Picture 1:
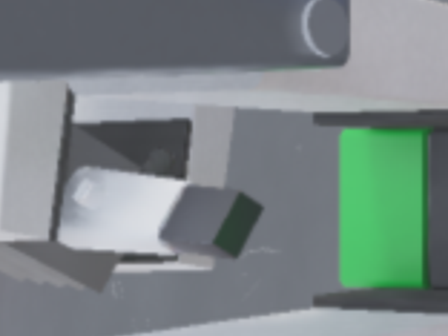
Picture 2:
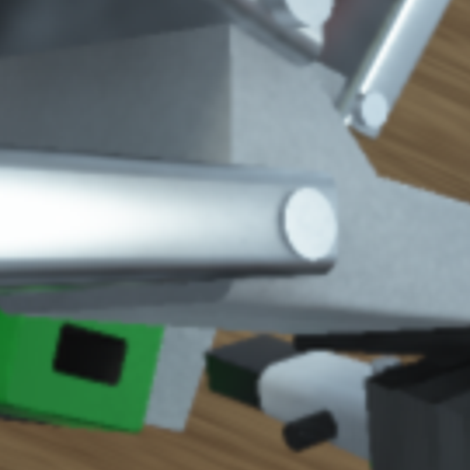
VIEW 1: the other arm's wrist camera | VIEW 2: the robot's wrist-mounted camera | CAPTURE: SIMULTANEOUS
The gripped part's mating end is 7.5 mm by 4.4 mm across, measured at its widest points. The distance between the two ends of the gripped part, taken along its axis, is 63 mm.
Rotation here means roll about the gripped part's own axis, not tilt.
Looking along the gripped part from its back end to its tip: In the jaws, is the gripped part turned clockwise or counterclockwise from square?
counterclockwise
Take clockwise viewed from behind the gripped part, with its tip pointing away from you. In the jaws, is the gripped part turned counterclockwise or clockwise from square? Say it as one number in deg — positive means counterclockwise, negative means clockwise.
18
